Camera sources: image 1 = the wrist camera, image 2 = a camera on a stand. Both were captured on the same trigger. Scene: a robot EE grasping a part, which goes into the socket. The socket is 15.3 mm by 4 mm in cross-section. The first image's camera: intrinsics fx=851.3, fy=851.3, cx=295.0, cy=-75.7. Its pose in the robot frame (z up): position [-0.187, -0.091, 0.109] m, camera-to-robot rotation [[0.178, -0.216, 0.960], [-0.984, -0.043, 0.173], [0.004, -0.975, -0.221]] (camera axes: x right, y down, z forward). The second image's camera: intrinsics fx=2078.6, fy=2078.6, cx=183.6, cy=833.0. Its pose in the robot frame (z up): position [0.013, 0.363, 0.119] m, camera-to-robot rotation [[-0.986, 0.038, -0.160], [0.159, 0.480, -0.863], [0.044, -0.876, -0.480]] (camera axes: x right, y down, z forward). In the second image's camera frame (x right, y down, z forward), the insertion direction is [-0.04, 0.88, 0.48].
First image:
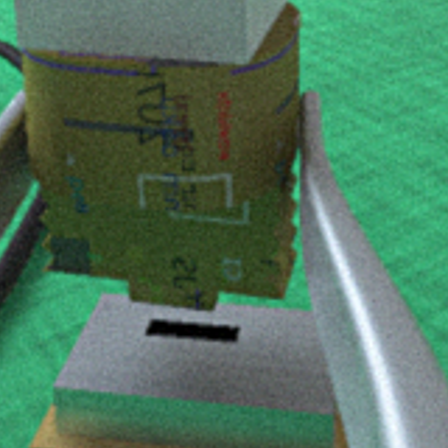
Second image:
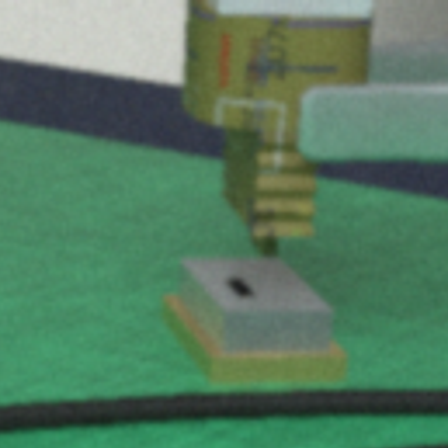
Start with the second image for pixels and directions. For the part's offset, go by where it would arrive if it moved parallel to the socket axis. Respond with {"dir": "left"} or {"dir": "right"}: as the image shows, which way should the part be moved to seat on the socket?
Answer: {"dir": "left"}
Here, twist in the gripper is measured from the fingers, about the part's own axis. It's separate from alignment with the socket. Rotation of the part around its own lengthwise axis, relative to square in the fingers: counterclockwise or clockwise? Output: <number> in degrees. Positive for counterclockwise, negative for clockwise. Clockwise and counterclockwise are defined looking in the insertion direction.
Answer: -10.5
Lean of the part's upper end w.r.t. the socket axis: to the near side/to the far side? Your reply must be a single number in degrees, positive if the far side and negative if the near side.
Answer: 0.0
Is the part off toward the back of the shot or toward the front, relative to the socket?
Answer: Toward the front
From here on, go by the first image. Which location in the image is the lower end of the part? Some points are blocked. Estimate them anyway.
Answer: (174, 301)
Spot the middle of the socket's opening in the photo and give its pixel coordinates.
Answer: (192, 330)
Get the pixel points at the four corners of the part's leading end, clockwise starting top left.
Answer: (136, 291), (217, 301), (212, 312), (130, 302)
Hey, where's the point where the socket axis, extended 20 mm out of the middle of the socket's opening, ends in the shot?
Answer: (190, 220)
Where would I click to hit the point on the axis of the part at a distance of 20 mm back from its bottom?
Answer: (170, 186)
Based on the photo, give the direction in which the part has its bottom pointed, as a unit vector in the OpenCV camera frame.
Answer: [0.00, 0.98, 0.22]
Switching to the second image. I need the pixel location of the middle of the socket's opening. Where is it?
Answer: (240, 288)
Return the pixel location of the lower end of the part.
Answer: (263, 249)
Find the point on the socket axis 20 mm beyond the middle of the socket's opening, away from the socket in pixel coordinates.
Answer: (245, 187)
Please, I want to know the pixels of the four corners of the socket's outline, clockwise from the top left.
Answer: (222, 278), (240, 278), (258, 297), (239, 297)
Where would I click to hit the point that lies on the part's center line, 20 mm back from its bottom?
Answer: (269, 147)
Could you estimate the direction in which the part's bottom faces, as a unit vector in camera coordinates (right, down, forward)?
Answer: [-0.04, 0.88, 0.48]
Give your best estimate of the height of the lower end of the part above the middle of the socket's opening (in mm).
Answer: 8
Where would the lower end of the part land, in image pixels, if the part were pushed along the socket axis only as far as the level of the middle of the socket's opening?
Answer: (260, 290)
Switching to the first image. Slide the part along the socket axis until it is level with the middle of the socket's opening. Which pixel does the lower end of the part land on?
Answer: (175, 346)
